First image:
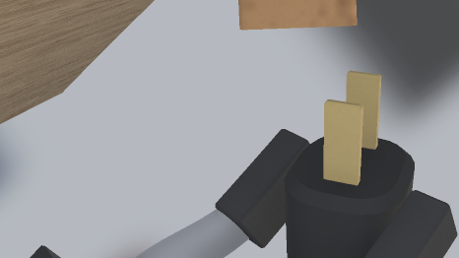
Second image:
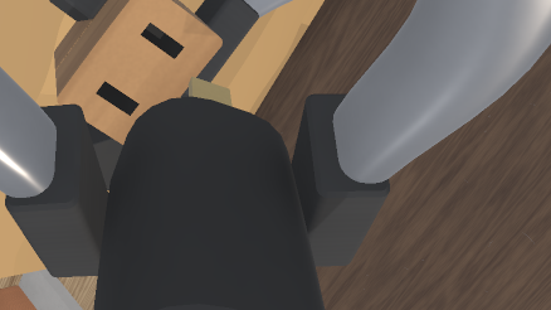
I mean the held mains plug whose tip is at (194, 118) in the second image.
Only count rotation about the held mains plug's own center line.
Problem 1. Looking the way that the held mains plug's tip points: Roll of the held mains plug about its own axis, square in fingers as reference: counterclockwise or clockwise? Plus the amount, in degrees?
23° clockwise

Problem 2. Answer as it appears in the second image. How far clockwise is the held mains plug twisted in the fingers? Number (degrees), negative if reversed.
23

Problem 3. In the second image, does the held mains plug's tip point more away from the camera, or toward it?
away

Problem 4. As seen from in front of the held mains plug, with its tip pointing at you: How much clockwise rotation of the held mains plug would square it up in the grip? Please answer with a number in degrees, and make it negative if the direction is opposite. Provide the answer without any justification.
23

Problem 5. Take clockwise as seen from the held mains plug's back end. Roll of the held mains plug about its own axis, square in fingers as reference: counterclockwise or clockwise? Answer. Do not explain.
clockwise
